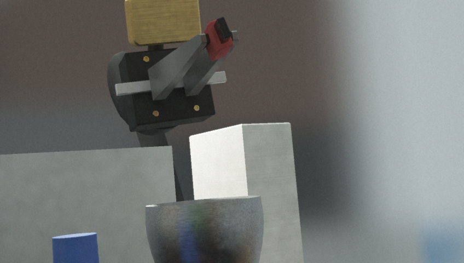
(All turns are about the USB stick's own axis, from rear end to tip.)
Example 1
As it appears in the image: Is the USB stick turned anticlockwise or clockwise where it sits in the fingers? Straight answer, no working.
Anticlockwise
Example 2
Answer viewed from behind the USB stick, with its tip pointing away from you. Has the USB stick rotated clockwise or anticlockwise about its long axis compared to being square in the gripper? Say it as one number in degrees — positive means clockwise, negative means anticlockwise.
12
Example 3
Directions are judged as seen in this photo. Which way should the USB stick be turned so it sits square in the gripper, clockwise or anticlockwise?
Clockwise
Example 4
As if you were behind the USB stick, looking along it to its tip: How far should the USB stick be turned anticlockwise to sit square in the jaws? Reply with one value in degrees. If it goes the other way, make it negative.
12
